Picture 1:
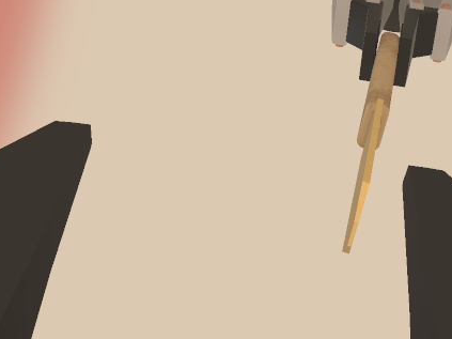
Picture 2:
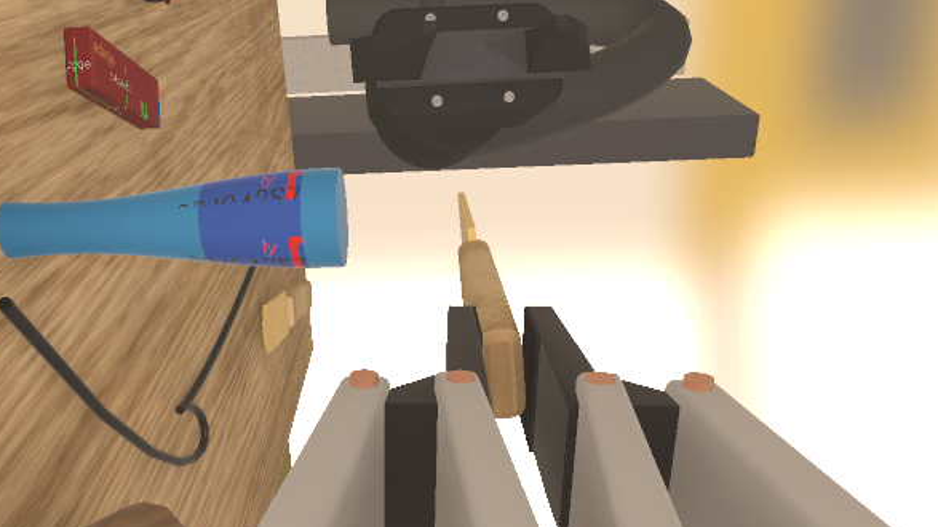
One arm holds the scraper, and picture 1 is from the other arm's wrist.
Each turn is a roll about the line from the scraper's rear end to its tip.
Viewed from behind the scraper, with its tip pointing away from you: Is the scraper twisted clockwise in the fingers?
no
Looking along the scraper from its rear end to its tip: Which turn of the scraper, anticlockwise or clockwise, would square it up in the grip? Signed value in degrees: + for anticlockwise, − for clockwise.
-7
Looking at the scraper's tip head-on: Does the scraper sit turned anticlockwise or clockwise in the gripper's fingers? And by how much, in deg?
clockwise, 7°
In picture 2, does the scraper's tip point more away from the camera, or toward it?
away
